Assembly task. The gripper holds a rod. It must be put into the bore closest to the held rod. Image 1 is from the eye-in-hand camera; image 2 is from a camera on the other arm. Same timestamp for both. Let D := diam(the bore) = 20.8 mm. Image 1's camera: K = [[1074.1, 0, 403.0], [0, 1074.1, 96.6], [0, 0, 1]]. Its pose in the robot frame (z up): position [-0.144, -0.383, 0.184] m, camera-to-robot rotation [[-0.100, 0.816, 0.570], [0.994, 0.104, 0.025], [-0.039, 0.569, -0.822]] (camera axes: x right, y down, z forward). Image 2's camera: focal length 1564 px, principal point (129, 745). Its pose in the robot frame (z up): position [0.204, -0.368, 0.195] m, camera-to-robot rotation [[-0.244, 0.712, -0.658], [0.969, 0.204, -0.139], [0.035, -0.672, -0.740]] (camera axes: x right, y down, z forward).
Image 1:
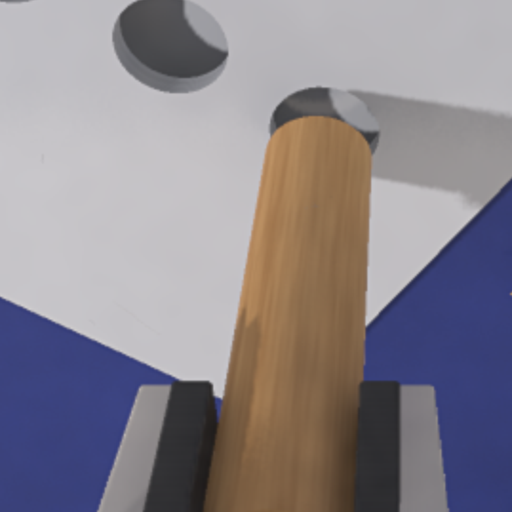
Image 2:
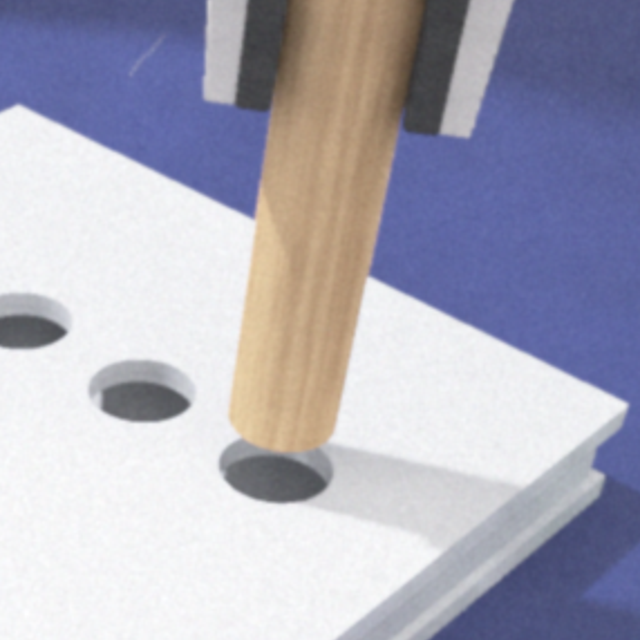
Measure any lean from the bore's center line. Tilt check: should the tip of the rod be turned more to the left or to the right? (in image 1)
right
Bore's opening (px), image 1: (324, 132)
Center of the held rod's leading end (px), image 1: (318, 159)
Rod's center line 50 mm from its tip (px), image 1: (295, 377)
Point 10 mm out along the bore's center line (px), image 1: (318, 165)
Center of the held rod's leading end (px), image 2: (281, 418)
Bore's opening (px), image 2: (275, 467)
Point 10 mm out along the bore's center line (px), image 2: (281, 421)
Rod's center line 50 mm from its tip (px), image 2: (330, 147)
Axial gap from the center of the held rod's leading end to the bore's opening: 0.98 cm
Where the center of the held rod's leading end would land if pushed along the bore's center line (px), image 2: (276, 463)
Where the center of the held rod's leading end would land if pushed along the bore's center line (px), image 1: (323, 127)

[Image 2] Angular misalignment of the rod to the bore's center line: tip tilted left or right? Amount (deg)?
Left, 2 degrees

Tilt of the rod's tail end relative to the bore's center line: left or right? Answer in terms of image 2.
Right
